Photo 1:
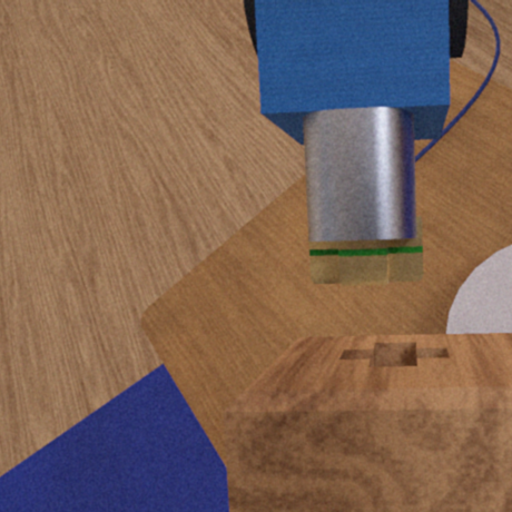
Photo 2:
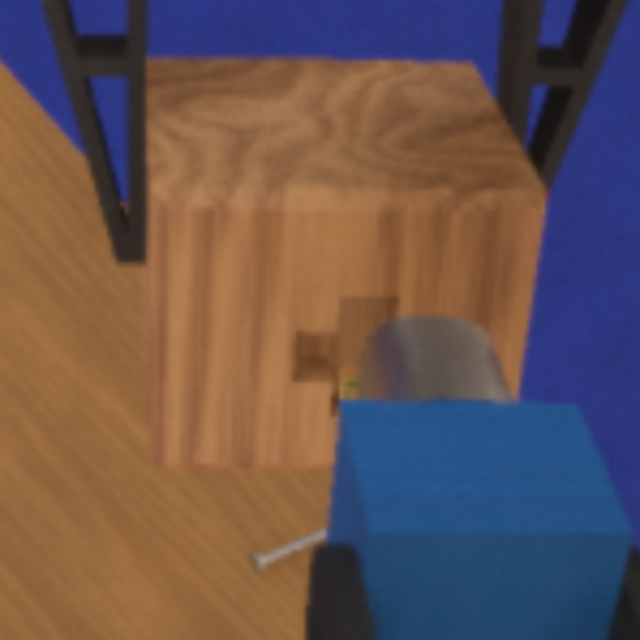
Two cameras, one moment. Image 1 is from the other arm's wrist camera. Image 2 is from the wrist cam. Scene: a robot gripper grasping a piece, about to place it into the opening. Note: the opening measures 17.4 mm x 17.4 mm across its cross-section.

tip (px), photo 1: (368, 280)
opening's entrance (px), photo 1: (394, 353)
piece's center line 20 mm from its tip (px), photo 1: (364, 149)
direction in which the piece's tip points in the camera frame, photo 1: [0.03, 0.99, 0.10]
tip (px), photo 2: (410, 389)
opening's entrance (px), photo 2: (364, 357)
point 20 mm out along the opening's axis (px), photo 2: (387, 448)
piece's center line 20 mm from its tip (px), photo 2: (439, 489)
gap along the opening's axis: 12.2 mm
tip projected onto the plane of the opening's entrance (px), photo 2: (394, 336)
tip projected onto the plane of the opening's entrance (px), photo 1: (371, 358)
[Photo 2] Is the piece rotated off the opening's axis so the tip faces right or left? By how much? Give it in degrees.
0°
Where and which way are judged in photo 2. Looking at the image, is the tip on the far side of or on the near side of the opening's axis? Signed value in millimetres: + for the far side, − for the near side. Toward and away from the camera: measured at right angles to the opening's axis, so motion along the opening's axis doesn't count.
-1.8
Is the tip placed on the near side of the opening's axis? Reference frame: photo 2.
yes
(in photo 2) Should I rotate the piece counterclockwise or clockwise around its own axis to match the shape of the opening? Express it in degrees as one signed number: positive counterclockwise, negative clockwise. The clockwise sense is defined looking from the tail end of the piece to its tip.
0
